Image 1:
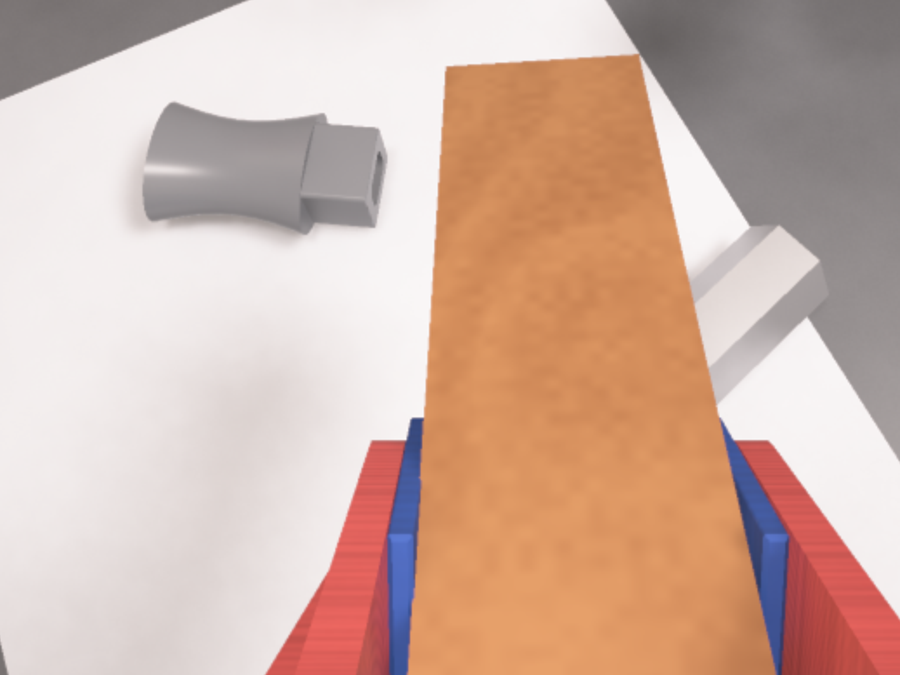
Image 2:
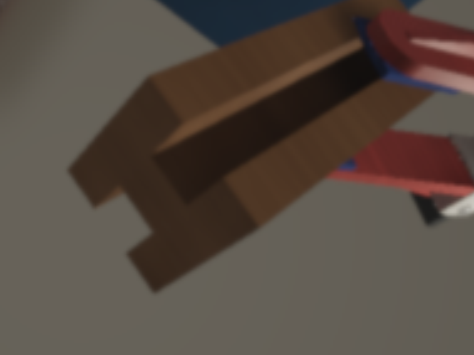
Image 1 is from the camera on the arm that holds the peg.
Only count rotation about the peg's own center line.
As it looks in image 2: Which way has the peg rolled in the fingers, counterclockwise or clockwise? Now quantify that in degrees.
clockwise, 4°
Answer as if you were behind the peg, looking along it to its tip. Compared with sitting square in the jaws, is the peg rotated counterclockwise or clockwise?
counterclockwise
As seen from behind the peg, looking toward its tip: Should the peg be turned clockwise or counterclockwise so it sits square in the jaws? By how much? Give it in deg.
clockwise, 4°
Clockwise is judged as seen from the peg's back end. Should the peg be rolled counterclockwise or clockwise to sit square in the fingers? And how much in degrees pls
clockwise, 4°
